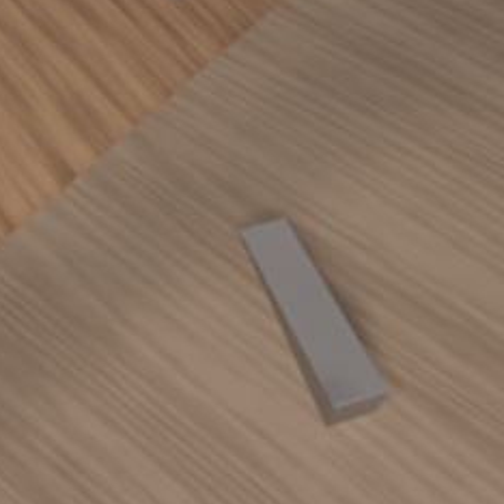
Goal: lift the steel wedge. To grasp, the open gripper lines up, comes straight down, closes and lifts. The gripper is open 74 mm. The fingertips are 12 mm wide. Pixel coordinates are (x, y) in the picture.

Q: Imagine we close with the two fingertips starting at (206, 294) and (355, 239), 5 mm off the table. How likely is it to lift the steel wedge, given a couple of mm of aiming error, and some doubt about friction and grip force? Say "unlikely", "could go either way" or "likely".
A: could go either way
